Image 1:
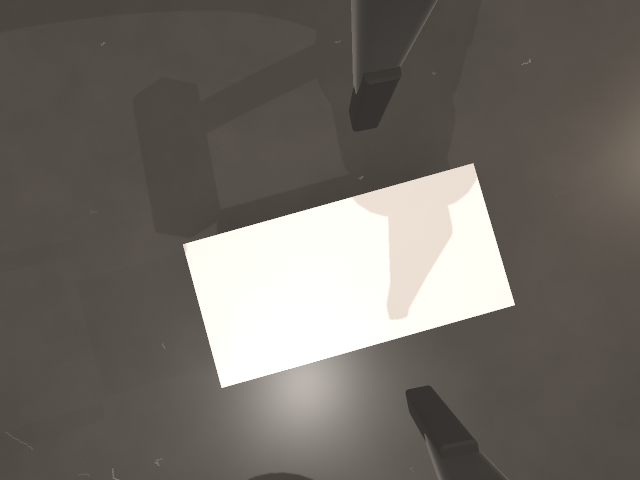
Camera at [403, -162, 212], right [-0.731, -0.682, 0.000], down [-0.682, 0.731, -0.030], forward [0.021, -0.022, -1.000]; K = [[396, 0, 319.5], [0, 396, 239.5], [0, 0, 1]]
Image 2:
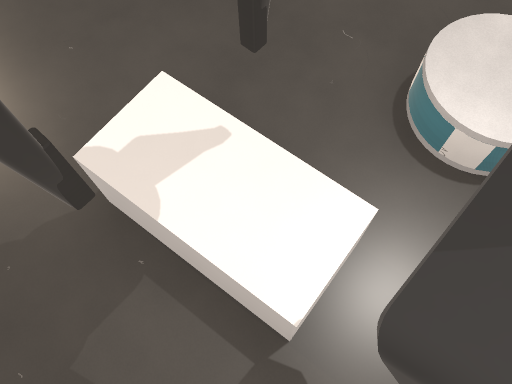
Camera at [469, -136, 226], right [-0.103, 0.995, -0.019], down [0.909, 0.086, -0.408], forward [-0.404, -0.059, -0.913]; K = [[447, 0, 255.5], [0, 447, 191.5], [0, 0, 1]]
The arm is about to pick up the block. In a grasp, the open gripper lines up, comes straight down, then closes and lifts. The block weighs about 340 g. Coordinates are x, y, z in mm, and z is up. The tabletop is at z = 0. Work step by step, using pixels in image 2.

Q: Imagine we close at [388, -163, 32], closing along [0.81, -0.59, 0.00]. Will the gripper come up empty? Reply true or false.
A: Open fingertips: [169, 255] and [275, 149]
Their height above the table: 32 mm
Way in: clear.
The fingers overlap it by 20 mm from their tips.
Width at the pads: 59 mm
Once gripped, the pads press on it about 5° from head-on.
Weight: about 340 g
Center of mass: [225, 204], 5 mm horizontally from the middle of where it's gripped
The pads can hold that.
Answer: false
